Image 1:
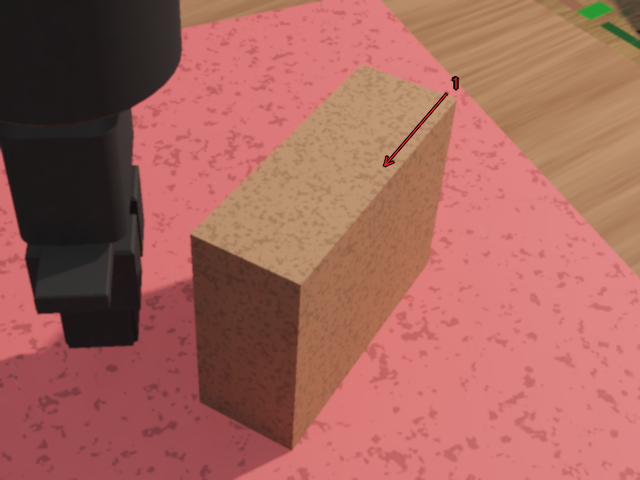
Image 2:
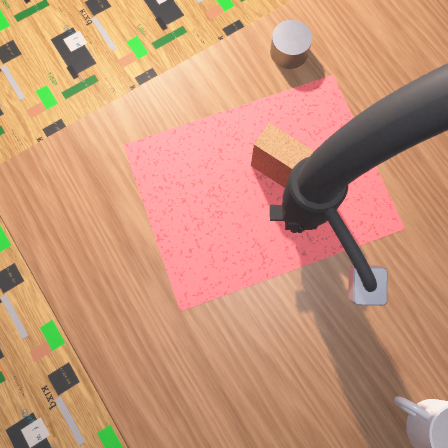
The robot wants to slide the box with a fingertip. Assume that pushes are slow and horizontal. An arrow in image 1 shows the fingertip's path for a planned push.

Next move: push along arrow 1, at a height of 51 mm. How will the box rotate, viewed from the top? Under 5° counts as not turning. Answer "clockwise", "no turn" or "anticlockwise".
no turn
